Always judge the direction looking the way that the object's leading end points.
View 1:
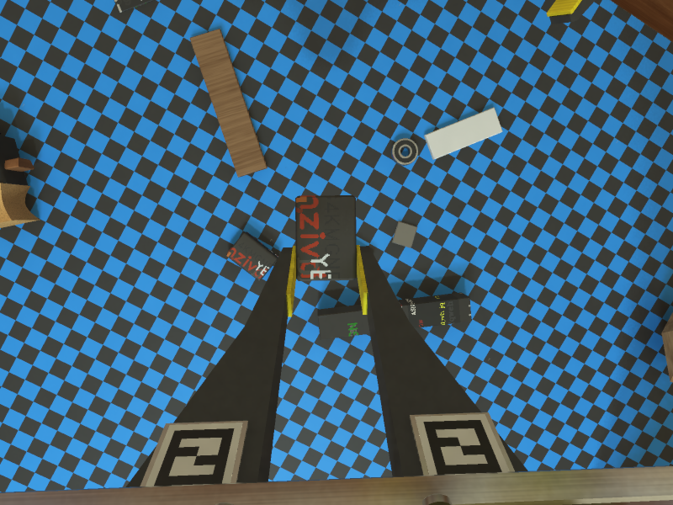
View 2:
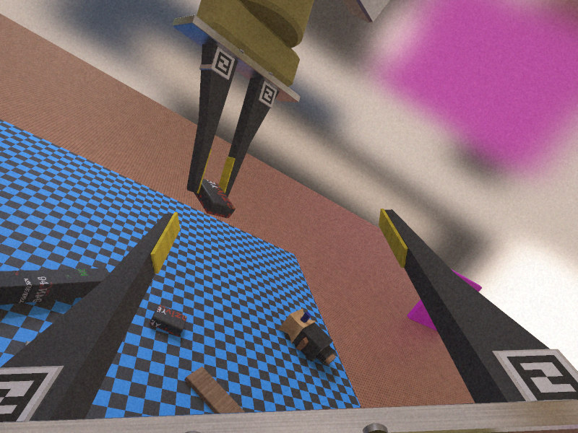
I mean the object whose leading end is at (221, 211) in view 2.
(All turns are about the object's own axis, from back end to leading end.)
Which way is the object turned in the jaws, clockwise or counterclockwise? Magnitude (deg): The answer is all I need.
counterclockwise, 1 deg
